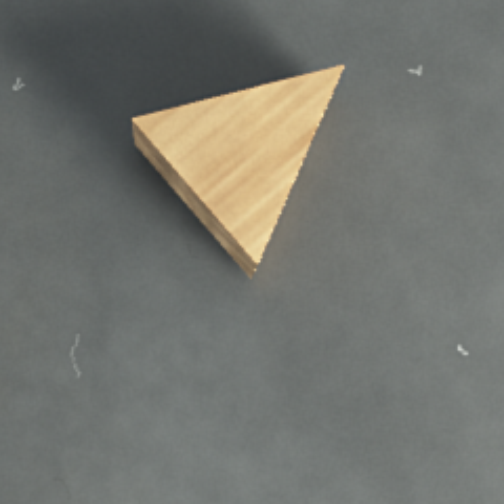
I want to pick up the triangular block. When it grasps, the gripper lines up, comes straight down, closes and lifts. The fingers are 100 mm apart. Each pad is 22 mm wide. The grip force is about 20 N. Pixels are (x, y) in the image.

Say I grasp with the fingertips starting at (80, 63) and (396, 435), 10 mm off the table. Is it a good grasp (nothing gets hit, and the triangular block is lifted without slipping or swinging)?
Yes.
